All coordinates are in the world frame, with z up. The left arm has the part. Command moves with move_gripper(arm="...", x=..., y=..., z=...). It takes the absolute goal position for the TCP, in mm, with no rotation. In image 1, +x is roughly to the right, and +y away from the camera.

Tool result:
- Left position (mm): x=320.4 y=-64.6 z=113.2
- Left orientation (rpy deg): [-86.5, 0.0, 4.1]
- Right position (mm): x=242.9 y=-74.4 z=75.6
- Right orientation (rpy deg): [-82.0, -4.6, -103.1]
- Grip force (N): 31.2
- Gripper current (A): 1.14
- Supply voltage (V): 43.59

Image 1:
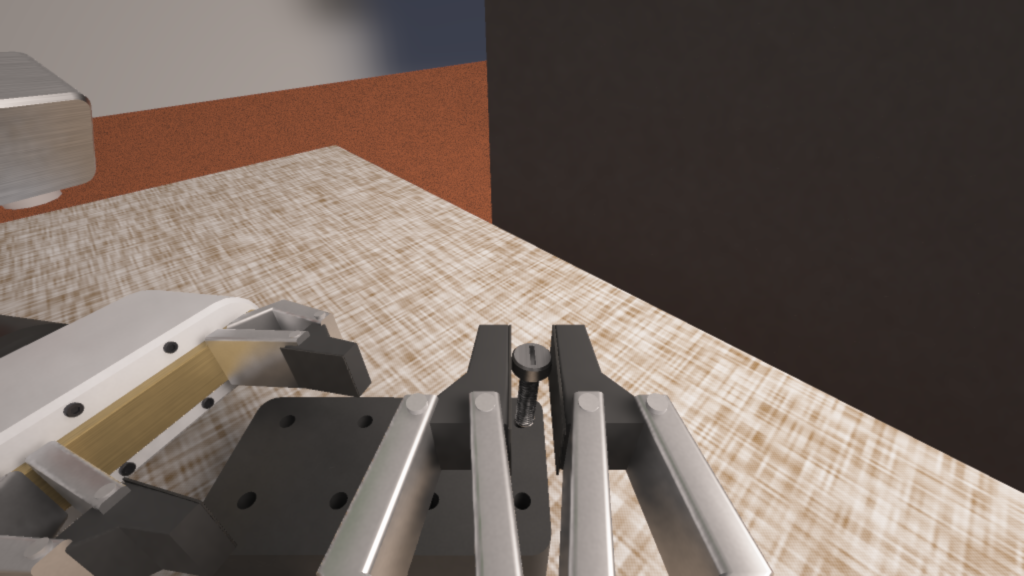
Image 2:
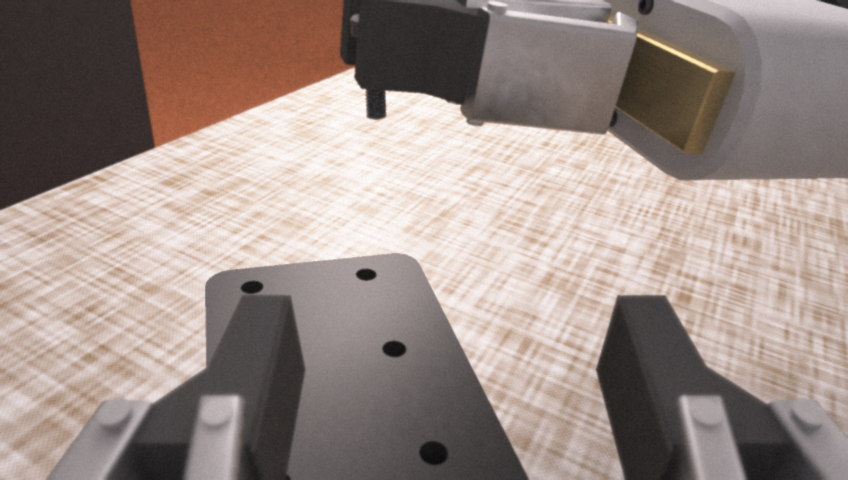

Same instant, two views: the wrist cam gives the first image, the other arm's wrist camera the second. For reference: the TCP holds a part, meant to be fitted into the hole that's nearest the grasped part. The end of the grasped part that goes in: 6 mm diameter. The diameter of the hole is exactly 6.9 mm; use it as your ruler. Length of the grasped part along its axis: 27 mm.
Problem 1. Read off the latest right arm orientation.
[-82.0, -4.6, -103.1]

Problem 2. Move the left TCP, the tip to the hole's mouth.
move_gripper(arm="left", x=320.4, y=-63.4, z=58.5)
